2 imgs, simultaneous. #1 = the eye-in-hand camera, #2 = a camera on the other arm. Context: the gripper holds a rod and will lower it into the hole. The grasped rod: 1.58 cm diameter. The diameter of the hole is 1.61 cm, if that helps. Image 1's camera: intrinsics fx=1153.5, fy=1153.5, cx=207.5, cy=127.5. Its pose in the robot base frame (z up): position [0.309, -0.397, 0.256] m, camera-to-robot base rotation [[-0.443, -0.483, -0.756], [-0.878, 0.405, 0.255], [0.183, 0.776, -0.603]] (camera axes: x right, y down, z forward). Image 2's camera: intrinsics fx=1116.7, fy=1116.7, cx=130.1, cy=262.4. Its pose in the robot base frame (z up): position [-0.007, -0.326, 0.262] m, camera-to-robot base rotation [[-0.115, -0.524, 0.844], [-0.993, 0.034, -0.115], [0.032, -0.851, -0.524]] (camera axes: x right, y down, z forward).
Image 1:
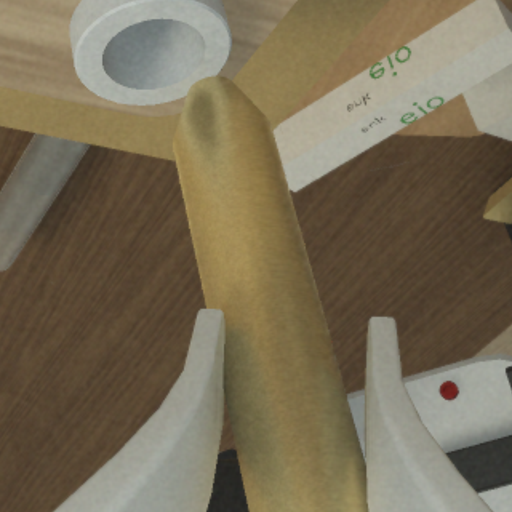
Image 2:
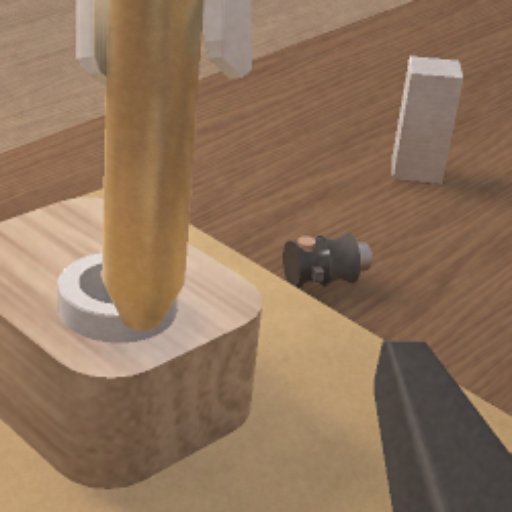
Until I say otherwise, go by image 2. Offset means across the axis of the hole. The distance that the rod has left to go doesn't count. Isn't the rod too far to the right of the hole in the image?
Yes
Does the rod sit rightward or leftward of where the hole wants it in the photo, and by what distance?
Rightward, 5 mm
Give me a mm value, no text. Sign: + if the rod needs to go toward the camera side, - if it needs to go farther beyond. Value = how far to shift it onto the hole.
-13
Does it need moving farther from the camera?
Yes.
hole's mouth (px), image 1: (154, 55)
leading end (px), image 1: (211, 92)
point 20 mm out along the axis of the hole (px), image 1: (175, 158)
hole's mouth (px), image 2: (118, 282)
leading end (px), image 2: (141, 318)
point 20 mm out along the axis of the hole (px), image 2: (120, 195)
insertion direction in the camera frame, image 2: [-0.03, 0.85, 0.52]
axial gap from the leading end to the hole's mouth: 0 mm
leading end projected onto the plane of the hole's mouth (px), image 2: (141, 319)
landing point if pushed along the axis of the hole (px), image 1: (211, 91)
